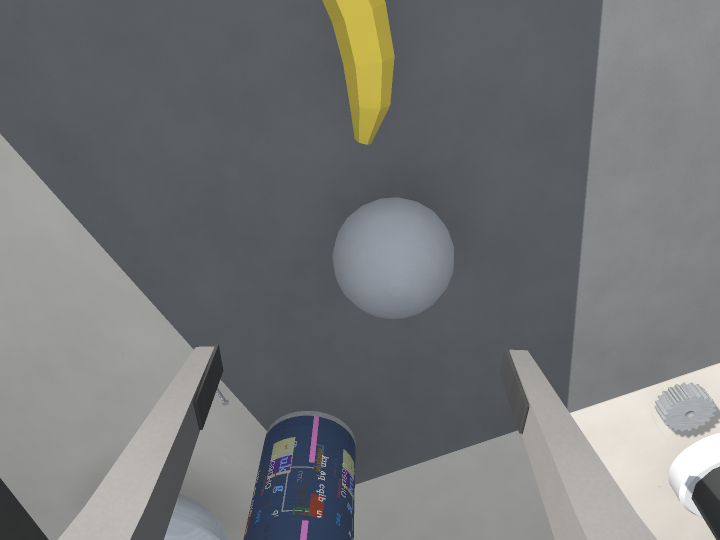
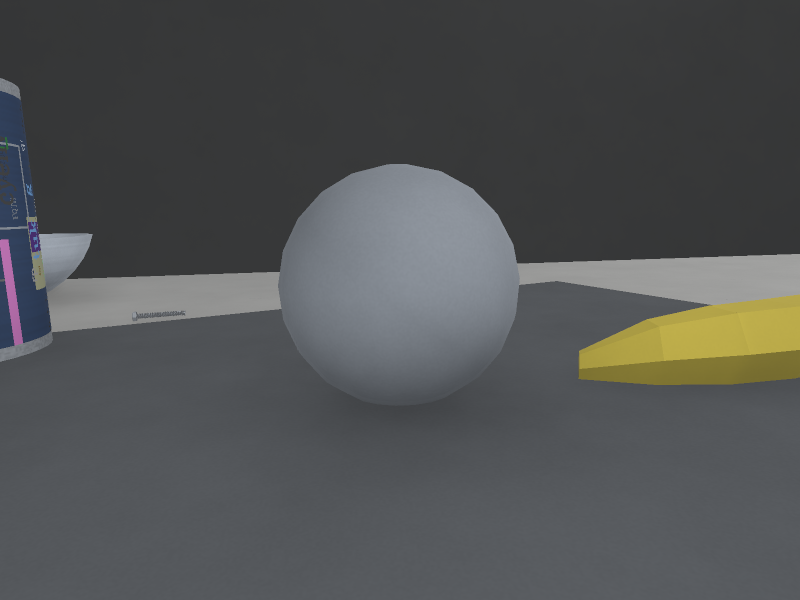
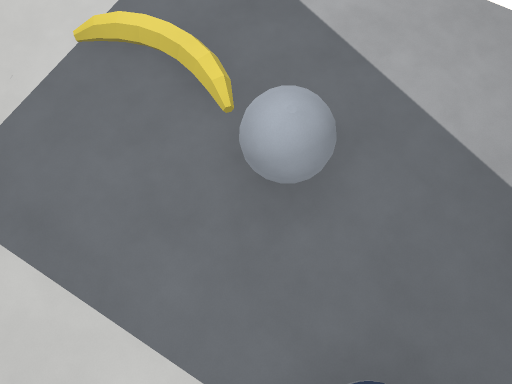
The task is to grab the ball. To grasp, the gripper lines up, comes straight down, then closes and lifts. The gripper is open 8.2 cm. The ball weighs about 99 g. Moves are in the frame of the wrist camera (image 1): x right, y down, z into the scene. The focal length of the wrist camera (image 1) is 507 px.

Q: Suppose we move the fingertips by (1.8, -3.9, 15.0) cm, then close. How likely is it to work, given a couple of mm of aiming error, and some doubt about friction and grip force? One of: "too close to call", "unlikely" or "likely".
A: likely

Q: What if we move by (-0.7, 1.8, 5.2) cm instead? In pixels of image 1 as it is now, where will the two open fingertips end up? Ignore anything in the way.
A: (240, 379) and (447, 381)

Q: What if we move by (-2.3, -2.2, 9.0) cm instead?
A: (224, 277) and (398, 278)

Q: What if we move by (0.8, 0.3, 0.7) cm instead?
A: (253, 363) and (521, 366)

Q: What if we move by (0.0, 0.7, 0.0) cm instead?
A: (219, 382) and (501, 385)
